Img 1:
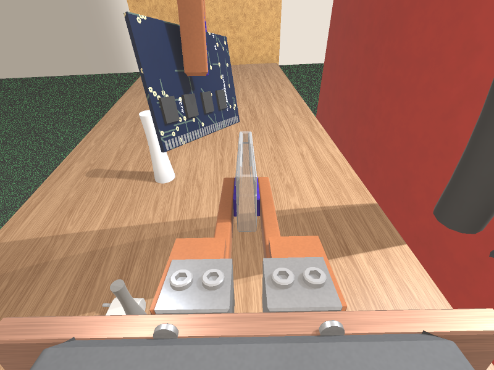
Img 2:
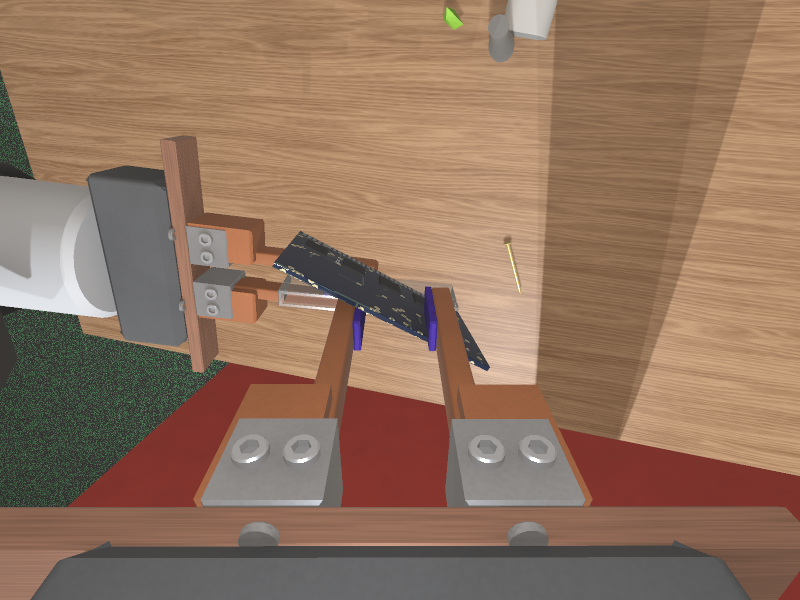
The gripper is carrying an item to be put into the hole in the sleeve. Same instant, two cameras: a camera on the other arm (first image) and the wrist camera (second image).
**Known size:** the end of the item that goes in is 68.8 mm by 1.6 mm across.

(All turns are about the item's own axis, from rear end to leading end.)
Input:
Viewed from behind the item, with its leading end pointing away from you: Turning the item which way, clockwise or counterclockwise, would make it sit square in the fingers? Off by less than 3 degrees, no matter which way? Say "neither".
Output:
Counterclockwise
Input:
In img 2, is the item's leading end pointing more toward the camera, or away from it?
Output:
Away
